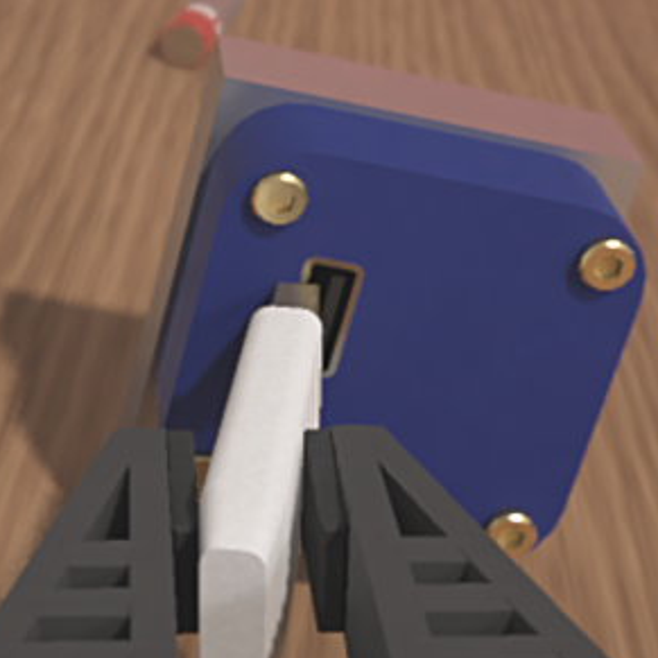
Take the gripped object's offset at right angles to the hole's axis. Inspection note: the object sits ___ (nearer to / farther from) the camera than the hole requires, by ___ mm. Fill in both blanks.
Farther from, 1 mm

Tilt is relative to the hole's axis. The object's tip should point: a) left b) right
a

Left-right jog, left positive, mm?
-3 mm

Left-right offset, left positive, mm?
3 mm

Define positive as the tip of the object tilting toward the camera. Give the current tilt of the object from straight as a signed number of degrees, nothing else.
-4

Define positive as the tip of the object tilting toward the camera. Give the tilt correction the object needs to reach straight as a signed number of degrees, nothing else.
4

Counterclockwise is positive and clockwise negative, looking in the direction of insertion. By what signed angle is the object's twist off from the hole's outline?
+13°

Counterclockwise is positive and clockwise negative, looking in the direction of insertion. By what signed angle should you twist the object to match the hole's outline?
-13°
